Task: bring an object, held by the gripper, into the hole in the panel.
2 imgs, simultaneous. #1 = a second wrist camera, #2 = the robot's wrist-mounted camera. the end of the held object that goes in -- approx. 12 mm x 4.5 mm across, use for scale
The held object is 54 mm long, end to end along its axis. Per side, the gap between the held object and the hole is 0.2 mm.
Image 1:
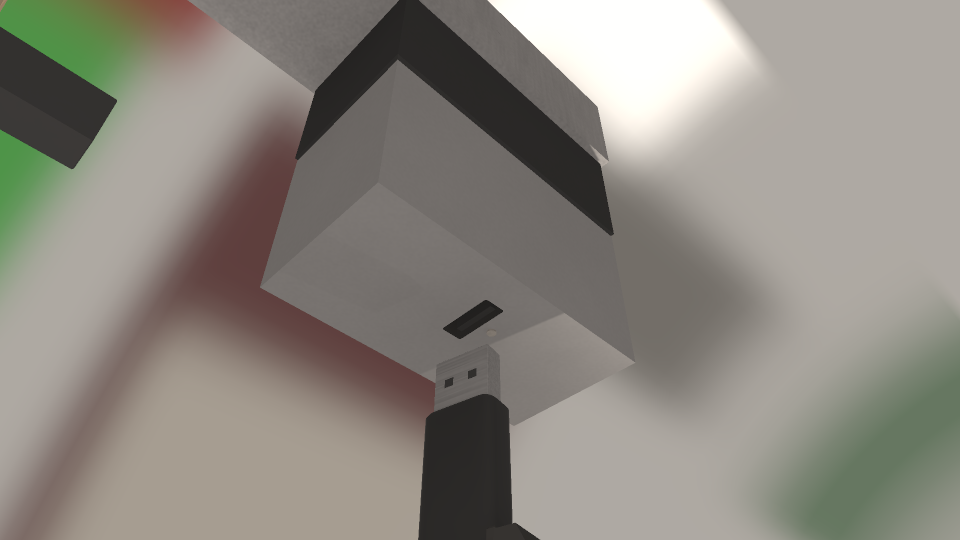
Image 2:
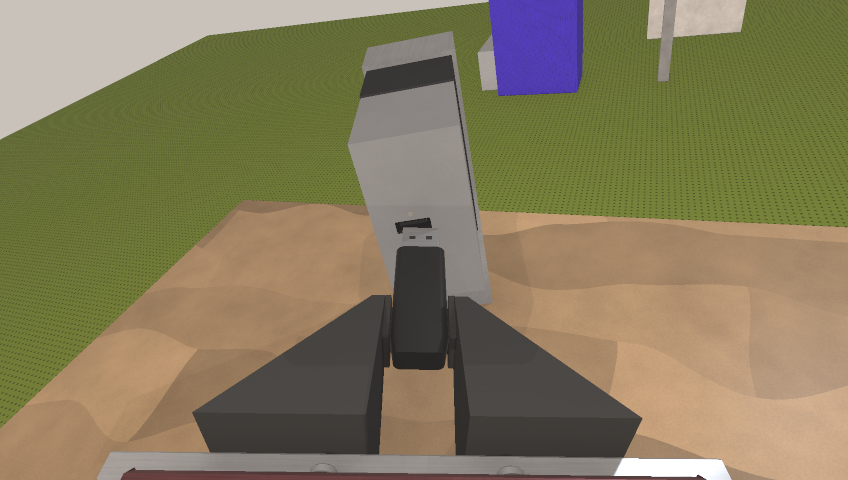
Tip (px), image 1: [467, 359]
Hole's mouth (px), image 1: [472, 320]
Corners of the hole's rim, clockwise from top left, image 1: [441, 328], [486, 299], [504, 311], [460, 339]
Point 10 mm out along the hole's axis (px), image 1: [472, 361]
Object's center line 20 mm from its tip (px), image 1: [466, 452]
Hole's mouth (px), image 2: [413, 225]
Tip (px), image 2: [420, 232]
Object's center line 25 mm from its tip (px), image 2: [420, 282]
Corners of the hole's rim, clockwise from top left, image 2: [394, 222], [429, 217], [432, 228], [397, 234]
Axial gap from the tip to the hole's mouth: 7 mm
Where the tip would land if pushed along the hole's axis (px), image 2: [421, 220]
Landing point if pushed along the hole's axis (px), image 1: [468, 330]
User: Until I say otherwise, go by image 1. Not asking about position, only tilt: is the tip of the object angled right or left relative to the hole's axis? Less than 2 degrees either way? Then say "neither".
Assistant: neither
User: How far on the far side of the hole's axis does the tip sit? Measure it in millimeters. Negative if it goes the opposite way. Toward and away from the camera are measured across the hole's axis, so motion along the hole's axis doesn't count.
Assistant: 3
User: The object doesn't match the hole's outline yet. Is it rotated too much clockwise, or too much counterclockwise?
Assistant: It's rotated too much clockwise.
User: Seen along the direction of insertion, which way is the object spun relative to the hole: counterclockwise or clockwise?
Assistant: It's spun clockwise.
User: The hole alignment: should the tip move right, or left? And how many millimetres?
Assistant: 1 mm right
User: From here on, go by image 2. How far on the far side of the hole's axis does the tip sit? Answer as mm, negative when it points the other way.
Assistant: -2
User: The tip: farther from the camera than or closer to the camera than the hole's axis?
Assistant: Closer
